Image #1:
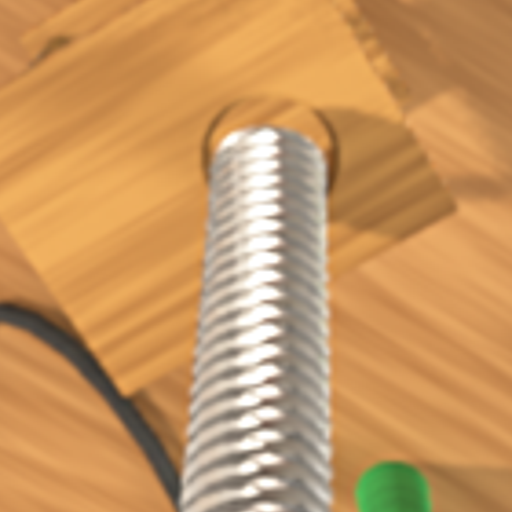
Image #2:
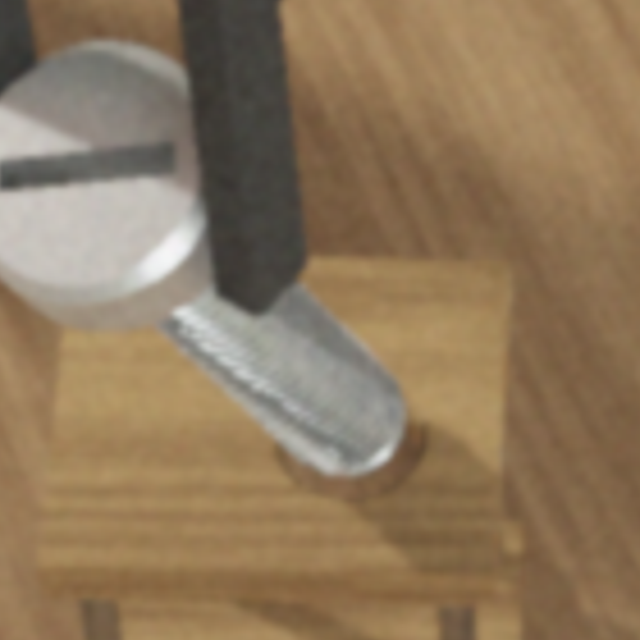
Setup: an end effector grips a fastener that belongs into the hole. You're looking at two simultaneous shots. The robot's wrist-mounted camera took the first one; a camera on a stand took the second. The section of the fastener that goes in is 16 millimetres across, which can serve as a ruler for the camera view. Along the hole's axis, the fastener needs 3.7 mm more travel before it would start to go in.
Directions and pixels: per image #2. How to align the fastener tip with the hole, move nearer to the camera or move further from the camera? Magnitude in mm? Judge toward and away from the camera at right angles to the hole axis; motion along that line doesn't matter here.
nearer, 0.2 mm
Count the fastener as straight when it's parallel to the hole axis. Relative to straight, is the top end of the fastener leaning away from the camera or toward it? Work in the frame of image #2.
It leans 17 degrees toward the camera.
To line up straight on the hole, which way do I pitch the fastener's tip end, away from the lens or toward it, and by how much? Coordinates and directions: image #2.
Toward the lens, 17°
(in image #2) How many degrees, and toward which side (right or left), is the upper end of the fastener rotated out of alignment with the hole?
15° to the left
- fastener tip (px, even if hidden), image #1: (268, 165)
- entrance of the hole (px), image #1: (270, 158)
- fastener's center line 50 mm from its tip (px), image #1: (257, 470)
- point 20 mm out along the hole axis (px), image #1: (270, 207)
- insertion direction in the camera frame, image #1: [0.04, -0.25, 0.97]
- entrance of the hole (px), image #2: (350, 436)
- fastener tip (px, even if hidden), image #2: (348, 418)
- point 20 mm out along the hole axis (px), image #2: (341, 343)
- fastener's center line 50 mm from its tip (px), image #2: (223, 299)
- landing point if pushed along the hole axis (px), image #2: (349, 435)
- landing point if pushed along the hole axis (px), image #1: (268, 157)
